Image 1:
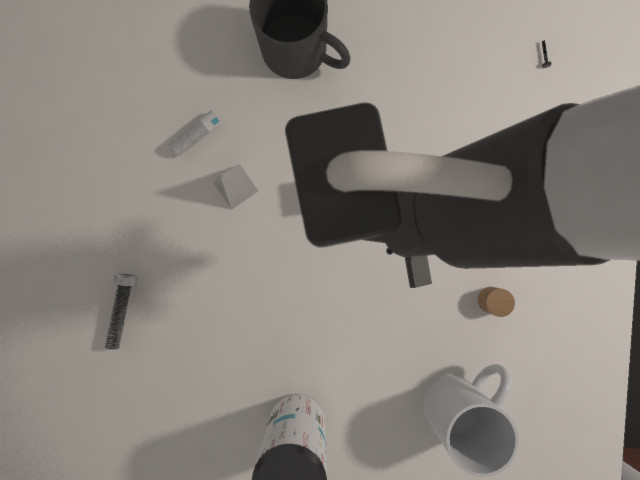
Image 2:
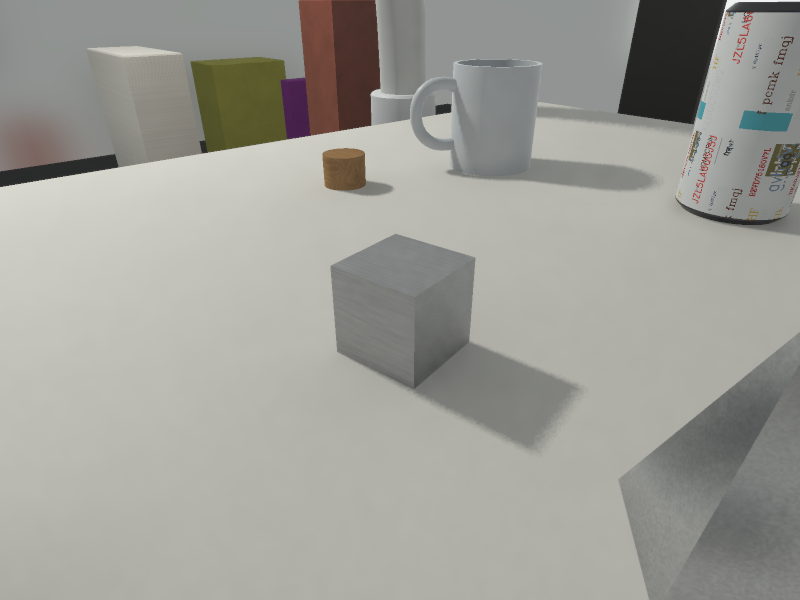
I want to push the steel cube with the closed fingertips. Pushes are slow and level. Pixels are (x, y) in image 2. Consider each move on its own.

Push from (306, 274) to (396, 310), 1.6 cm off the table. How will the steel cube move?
It slides along with almost no turn.

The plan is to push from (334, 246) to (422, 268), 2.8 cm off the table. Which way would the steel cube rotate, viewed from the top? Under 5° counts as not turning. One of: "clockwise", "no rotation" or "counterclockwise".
clockwise

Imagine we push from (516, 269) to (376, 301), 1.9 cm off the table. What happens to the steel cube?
It slides, and turns counterclockwise by about 45° (seen from above).

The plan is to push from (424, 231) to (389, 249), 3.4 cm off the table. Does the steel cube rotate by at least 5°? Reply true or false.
true

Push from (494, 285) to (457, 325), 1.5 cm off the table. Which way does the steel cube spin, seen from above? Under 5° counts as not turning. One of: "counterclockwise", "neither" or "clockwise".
clockwise

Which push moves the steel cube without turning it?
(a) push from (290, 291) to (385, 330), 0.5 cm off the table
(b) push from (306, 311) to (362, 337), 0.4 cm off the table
(a)

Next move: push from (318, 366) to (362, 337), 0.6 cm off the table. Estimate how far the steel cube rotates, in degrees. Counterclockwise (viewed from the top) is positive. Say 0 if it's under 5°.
-24
